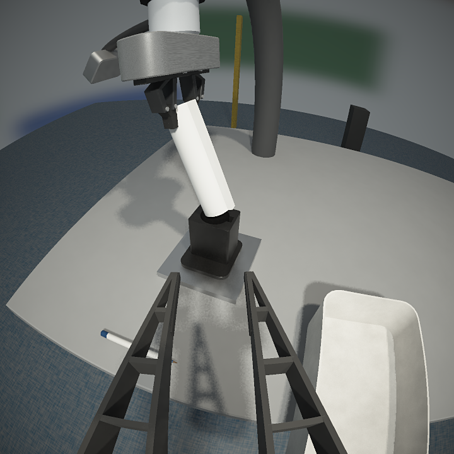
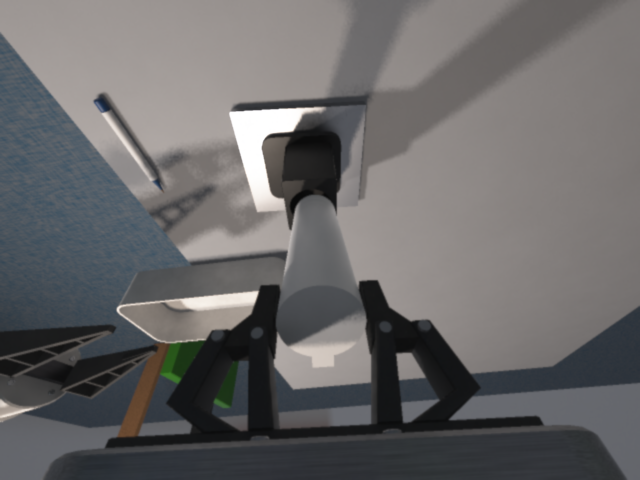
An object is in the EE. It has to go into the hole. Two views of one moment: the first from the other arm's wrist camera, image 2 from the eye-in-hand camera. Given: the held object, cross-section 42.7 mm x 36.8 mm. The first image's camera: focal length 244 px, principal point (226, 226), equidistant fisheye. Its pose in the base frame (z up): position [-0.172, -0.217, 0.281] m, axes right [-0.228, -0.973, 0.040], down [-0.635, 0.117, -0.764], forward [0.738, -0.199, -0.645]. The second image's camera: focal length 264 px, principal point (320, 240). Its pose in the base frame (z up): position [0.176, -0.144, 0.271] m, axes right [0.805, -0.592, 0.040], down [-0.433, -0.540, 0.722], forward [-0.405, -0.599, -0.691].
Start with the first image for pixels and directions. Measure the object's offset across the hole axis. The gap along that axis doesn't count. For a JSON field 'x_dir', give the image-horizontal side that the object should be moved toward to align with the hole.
left

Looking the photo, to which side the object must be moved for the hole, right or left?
Left

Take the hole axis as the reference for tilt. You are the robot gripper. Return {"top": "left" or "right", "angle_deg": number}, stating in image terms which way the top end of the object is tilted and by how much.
{"top": "left", "angle_deg": 21}

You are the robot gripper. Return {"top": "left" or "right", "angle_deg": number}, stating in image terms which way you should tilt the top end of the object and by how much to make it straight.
{"top": "right", "angle_deg": 21}

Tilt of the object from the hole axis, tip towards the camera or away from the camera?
towards

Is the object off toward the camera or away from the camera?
away from the camera

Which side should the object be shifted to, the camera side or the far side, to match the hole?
The camera side, 2.1 mm.
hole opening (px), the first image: (214, 215)
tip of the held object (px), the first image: (217, 209)
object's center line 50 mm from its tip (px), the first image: (204, 175)
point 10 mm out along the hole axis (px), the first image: (214, 209)
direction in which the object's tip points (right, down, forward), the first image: [0.32, 0.81, 0.49]
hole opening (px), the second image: (311, 206)
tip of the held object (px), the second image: (315, 214)
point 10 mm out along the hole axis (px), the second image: (311, 214)
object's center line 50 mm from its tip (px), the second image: (316, 235)
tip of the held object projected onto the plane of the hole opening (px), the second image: (314, 208)
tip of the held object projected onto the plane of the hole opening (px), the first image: (217, 214)

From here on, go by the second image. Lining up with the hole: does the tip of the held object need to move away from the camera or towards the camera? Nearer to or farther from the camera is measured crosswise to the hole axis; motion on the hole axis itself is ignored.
towards
